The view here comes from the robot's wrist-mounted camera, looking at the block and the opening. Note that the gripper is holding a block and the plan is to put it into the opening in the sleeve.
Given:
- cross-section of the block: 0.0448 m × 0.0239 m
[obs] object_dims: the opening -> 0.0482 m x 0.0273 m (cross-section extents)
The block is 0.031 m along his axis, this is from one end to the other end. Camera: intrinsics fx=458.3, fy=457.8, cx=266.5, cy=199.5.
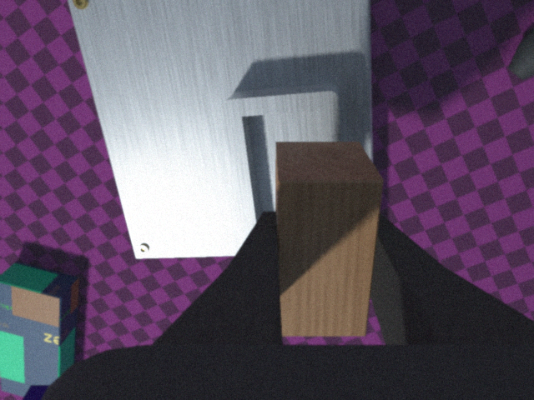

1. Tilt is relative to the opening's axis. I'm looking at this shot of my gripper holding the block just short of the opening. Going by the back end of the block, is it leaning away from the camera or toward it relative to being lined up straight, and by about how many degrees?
Toward the camera, 2°
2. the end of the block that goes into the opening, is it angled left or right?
left
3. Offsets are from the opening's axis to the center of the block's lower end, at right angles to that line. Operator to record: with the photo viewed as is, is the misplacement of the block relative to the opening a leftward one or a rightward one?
Rightward
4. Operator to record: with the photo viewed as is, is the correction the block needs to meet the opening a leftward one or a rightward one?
Leftward
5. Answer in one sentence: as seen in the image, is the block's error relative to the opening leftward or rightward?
Its error is rightward.
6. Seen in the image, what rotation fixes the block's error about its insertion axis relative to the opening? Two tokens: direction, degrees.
anticlockwise 6
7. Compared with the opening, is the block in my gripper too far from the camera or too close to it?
It's too close to the camera.
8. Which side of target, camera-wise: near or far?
Near.
